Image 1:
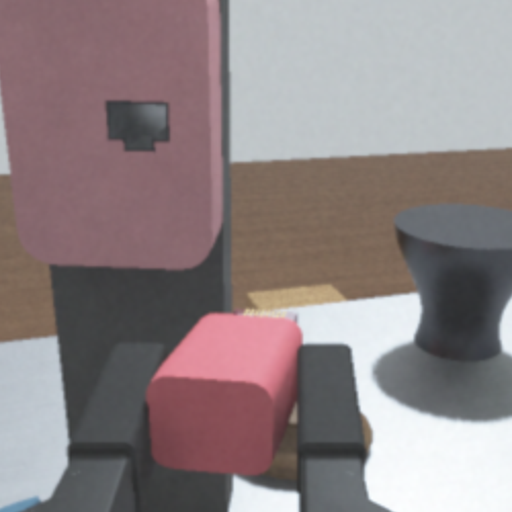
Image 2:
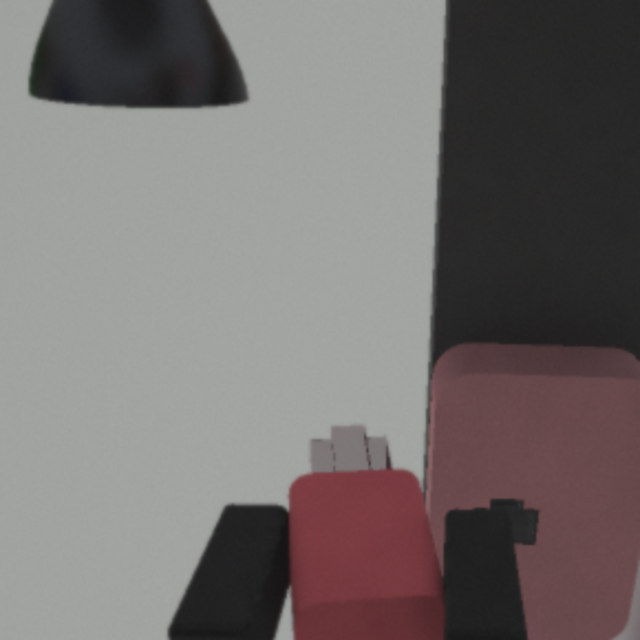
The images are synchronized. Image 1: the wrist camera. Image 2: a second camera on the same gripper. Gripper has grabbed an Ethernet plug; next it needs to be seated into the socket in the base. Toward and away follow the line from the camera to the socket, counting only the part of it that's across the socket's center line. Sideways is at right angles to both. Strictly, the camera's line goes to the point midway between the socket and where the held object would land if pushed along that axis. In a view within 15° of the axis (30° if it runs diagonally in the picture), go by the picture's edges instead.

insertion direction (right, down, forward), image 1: [0.04, -0.39, 0.92]
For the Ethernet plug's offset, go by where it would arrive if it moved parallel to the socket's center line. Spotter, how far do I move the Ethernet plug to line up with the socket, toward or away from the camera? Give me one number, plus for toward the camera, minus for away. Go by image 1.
+13 mm
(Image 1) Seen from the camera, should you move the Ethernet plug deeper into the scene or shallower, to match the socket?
Shallower
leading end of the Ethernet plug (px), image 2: (348, 455)
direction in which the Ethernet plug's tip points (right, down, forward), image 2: [-0.15, -0.53, 0.83]
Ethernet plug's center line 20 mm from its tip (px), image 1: (244, 366)
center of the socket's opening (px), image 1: (137, 121)
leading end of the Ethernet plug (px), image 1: (267, 326)
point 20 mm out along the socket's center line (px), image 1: (113, 138)
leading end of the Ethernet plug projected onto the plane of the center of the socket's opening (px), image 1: (278, 267)
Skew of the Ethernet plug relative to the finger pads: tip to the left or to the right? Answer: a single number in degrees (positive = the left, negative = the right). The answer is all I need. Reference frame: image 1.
-9
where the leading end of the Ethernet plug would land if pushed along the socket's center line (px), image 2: (356, 376)
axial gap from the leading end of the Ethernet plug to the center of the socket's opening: 33 mm
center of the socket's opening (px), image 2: (504, 526)
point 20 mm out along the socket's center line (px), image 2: (516, 582)
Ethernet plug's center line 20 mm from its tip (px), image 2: (357, 532)
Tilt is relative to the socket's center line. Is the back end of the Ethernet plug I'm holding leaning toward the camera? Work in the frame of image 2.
No.
